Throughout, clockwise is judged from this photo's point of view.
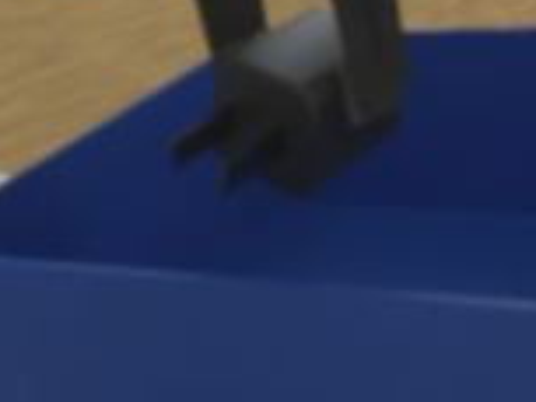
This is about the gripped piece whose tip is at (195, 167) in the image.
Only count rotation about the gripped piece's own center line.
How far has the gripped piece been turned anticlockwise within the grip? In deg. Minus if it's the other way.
-18
